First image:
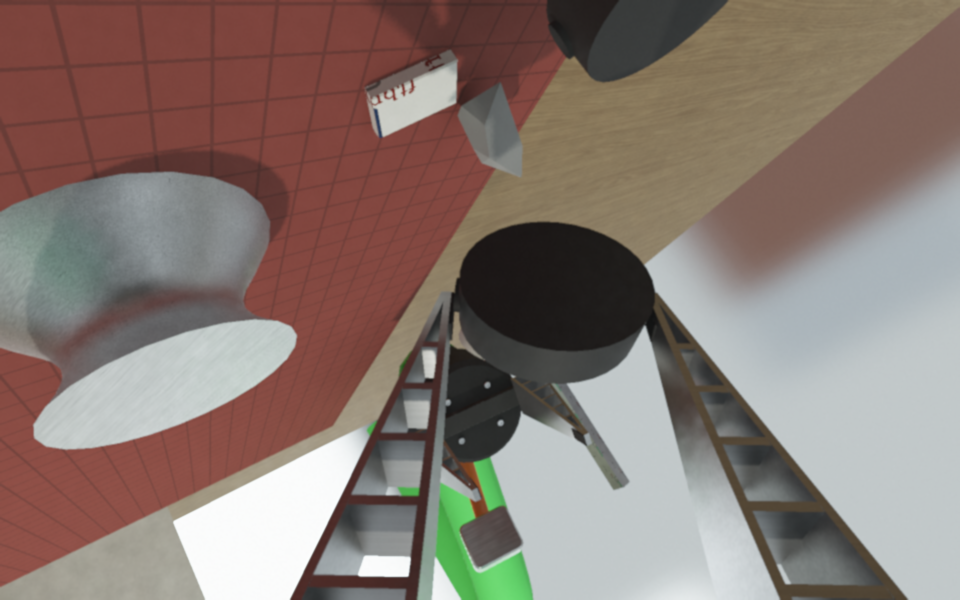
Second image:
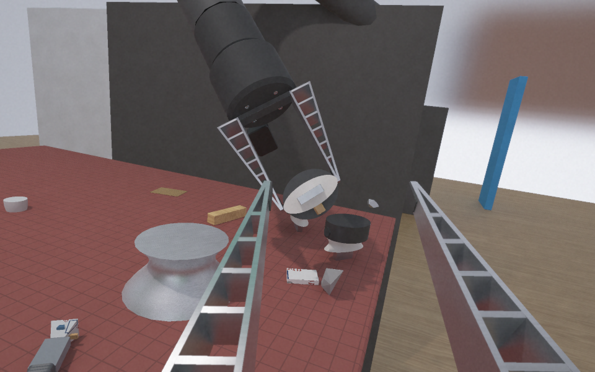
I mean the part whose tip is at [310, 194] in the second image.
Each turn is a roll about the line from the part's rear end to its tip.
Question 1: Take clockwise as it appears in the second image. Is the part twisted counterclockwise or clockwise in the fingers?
counterclockwise

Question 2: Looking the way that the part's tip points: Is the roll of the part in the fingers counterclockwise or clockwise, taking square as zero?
clockwise

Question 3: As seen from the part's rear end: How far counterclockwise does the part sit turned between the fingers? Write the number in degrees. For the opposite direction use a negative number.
-5

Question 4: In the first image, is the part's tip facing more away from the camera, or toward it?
away
